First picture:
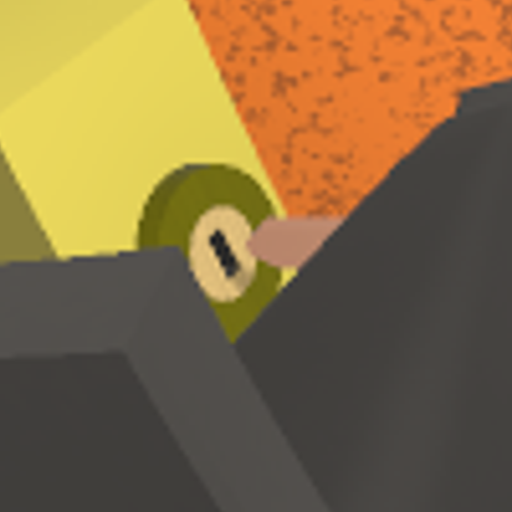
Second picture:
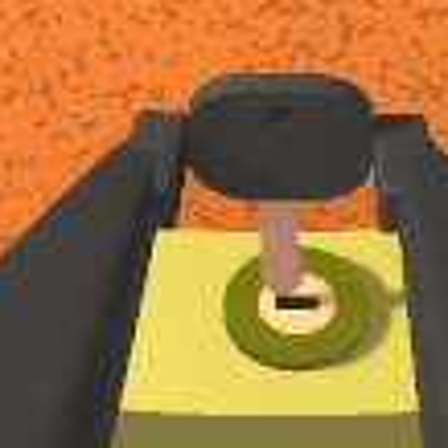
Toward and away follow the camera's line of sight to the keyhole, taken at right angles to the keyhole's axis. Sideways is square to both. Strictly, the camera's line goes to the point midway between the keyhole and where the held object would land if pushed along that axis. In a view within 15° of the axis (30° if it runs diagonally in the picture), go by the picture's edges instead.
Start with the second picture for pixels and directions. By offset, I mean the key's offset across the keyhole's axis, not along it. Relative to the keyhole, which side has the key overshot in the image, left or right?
Left
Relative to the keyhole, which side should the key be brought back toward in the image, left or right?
Right
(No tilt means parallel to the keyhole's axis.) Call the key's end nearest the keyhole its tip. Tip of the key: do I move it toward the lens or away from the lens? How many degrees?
Away from the lens, 3°
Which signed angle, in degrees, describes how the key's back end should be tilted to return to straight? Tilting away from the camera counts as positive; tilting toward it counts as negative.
-3°
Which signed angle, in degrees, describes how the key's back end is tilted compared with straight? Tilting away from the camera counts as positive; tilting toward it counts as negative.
+3°
